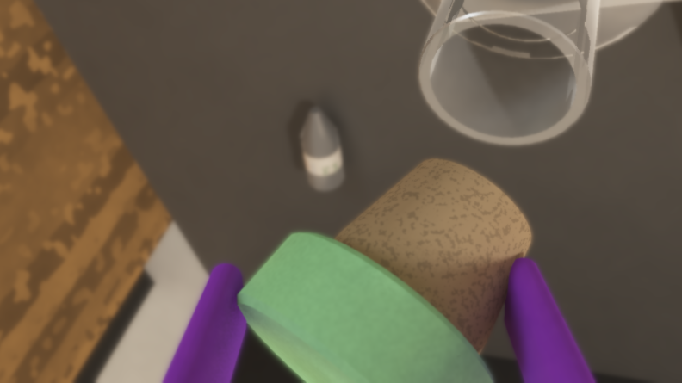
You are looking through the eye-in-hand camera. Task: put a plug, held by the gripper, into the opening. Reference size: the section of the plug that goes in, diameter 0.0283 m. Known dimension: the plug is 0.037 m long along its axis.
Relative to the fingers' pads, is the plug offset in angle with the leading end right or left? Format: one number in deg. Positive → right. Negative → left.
38
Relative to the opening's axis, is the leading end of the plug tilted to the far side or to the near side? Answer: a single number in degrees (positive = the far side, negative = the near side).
-12
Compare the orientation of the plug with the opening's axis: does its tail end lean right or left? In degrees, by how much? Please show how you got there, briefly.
Leading end at (471, 206)
30 mm back along its center line: (363, 351)
If it were straight, that would be at (431, 370)
The difference has a component of 73.4 px left
At about 6.99 px/mm, that's 73.4 / 6.99 = 10.5 mm
Its tail end leans asin(10.5 / 30) = 20° that way, so its leading end points right
Answer: left, 20°
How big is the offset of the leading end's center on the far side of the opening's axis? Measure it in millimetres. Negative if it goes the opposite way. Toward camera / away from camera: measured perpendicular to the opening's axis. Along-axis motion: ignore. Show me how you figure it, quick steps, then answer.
Leading end at (471, 206), opening at (500, 84)
Gap along the axis ≈ 30.7 mm
Pushed straight in, it lands at (500, 90)
Its miss has a component of 5.8 px to the far side
Scale that way ≈ 3.87 px/mm
Offset = 5.8 / 3.87 = 1.5 mm
Answer: 1.5
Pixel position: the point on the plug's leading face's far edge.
(468, 236)
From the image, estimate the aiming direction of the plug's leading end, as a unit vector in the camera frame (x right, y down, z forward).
[0.61, -0.68, 0.41]
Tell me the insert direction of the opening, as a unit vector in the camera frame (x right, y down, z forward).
[0.29, -0.69, 0.67]
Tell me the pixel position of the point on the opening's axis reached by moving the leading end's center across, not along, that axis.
(472, 201)
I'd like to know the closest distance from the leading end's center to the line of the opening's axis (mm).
1.5 mm
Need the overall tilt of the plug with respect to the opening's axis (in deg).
24°
